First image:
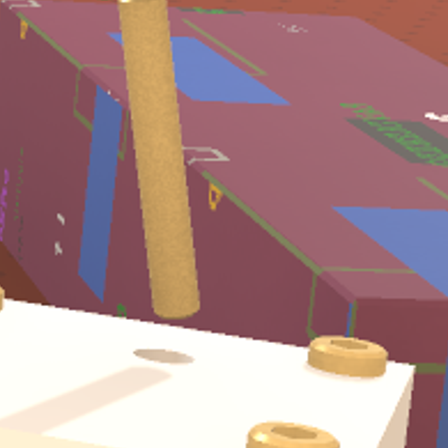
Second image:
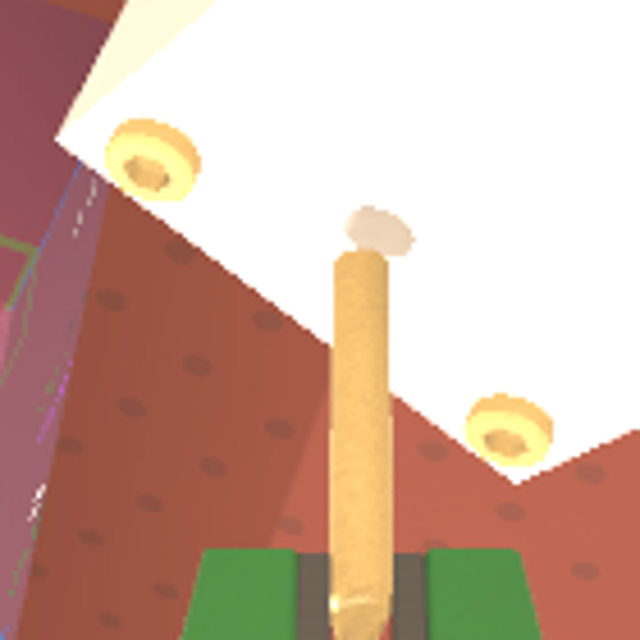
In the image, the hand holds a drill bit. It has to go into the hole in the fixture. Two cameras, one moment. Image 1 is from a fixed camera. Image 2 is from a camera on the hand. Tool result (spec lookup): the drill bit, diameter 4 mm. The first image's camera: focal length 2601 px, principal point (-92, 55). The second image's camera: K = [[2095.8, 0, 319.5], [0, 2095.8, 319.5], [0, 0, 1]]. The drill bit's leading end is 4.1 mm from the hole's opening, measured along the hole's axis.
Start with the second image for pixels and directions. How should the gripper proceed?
Tilt the drill bit's back end 15 degrees left and 6 degrees away from the camera, pivoting on its leading end. Move the drill bit 1.1 mm away from the camera. Then push it straight in.
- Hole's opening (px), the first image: (164, 356)
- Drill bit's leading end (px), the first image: (177, 312)
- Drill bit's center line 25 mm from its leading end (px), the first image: (145, 32)
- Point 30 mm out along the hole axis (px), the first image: (205, 12)
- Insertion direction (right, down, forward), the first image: [-0.11, 0.99, 0.11]
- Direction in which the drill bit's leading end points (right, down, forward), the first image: [0.13, 0.96, 0.25]
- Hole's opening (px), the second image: (378, 233)
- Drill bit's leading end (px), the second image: (361, 264)
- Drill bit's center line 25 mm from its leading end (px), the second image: (361, 563)
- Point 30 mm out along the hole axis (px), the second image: (250, 580)
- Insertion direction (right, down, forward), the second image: [0.28, -0.74, 0.61]
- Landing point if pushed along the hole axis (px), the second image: (377, 221)
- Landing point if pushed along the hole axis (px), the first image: (171, 359)

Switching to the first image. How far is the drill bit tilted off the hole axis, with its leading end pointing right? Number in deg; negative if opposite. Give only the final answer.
+12

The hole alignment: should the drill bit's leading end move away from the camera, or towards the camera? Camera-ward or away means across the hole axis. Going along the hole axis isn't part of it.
Away

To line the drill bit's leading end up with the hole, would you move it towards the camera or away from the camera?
Away
